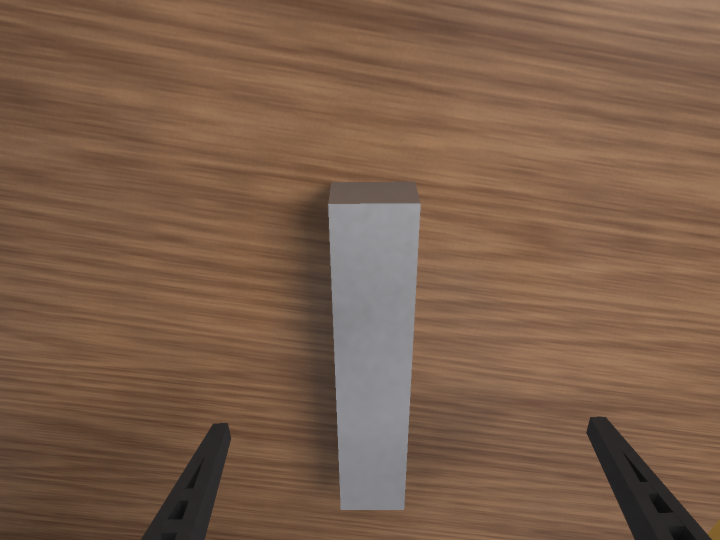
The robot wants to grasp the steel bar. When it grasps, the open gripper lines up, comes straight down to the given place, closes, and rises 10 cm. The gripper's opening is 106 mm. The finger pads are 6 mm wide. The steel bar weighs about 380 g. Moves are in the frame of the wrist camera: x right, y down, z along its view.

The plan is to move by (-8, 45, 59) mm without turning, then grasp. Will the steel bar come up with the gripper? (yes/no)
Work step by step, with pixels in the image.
Open fingertips: (247, 494) and (505, 491)
Their height above the table: 3 mm
Way in: clear.
Between the pads: nothing. They close 5 mm to the side of it.
Answer: no

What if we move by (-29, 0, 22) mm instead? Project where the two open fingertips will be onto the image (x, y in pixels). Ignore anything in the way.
(161, 410) and (473, 404)

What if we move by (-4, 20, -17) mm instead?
(198, 527) and (602, 521)
